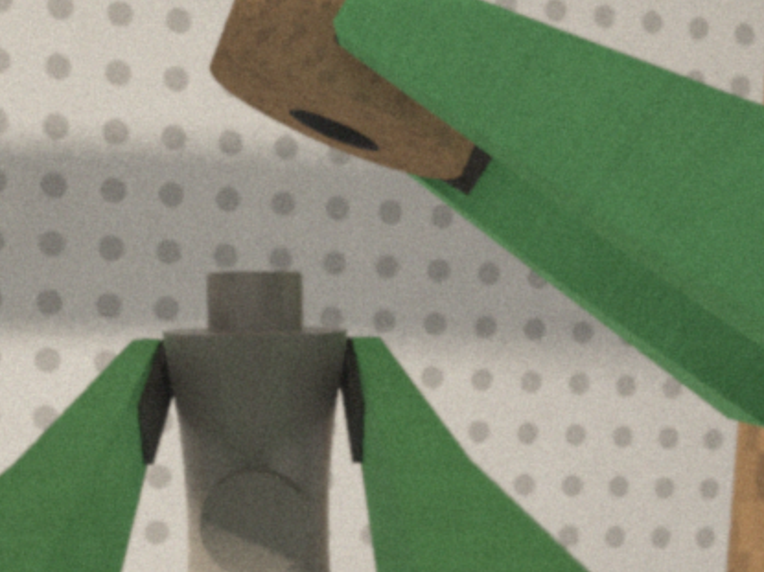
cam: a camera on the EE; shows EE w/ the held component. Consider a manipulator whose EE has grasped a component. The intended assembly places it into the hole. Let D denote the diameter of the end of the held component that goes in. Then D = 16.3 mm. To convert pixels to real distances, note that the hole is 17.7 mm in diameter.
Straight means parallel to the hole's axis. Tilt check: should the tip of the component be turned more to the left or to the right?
right
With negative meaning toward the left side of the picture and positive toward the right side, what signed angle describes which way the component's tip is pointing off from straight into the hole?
-23°
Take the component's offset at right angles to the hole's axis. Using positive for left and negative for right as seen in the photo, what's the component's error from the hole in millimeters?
+4 mm
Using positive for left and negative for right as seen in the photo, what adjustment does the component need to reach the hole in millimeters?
-4 mm
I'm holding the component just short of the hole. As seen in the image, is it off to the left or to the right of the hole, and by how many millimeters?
To the left, 4 mm
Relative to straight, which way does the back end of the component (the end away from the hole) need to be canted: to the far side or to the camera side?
Far side
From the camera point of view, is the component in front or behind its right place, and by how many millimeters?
In front, 19 mm
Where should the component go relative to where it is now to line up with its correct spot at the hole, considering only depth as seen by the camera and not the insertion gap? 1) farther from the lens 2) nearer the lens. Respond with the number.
1
